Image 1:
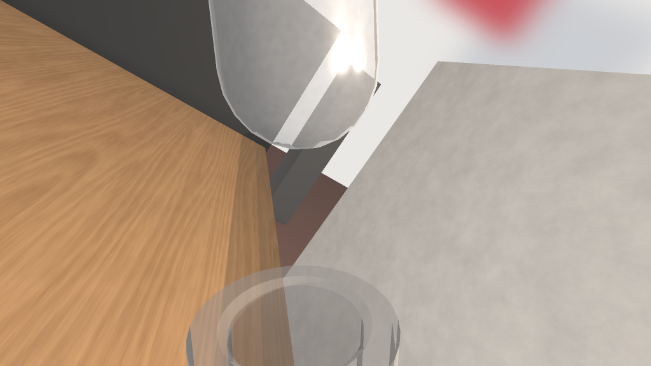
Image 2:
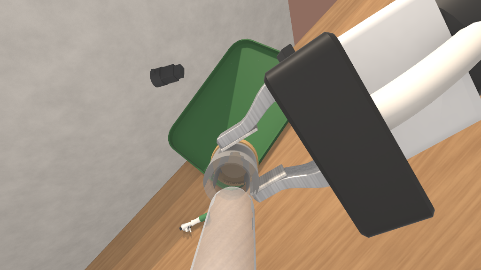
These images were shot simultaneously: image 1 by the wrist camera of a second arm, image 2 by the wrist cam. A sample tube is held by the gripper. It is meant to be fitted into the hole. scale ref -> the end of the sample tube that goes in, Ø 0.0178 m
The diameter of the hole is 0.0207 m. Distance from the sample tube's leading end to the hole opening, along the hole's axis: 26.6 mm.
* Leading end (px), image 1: [305, 147]
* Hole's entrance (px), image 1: [296, 316]
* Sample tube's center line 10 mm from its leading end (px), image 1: [298, 58]
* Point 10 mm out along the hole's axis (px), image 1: [295, 257]
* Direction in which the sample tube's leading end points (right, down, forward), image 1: [0.06, 0.98, 0.18]
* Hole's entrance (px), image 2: [231, 182]
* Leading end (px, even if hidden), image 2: [233, 197]
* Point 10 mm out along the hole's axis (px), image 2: [229, 190]
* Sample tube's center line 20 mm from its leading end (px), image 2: [229, 228]
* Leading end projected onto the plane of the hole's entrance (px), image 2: [236, 176]
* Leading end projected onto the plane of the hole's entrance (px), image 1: [306, 337]

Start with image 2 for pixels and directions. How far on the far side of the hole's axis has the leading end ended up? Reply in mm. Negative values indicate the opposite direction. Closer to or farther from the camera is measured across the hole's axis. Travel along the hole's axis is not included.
-4.3

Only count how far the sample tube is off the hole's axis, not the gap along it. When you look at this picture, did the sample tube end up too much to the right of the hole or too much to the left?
right

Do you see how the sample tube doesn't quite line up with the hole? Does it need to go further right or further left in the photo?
It needs to go further left.

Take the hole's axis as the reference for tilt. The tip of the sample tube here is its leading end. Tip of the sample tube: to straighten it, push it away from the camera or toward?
Away

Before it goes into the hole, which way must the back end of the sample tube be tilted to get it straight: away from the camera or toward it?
The back end must be tilted 5.8° toward the camera.

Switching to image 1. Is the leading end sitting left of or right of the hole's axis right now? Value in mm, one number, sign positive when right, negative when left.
1.4

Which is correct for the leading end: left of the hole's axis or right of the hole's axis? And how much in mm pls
1.4 mm right
